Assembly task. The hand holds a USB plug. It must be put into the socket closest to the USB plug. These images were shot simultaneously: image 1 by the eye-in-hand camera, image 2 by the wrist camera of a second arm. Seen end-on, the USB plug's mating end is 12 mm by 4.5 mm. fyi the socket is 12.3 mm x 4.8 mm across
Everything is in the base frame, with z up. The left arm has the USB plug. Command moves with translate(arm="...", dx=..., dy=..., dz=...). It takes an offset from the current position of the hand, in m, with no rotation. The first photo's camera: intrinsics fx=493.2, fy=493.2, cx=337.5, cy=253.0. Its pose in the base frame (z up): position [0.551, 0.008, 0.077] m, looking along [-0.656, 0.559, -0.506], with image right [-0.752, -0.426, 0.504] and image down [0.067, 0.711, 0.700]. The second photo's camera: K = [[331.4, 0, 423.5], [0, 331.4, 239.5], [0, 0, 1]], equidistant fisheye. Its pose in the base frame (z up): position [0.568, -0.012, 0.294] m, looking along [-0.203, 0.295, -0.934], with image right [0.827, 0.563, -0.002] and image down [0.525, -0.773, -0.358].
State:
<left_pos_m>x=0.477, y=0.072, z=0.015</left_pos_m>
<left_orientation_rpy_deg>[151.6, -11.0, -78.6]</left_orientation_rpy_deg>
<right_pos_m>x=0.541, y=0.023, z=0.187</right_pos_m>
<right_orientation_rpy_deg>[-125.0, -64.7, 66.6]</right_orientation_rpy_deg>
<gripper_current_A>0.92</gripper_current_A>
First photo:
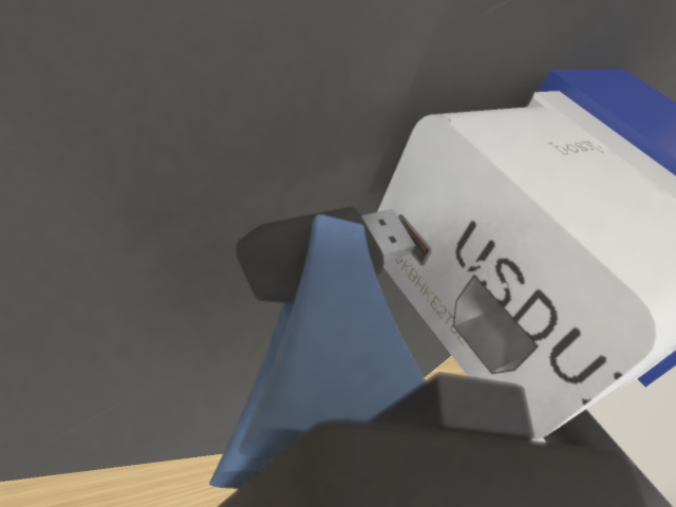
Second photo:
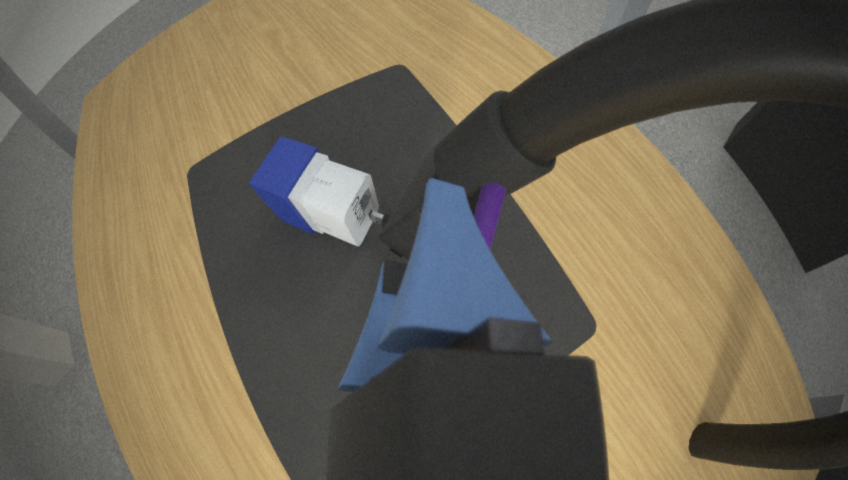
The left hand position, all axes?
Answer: x=0.477, y=0.072, z=0.015
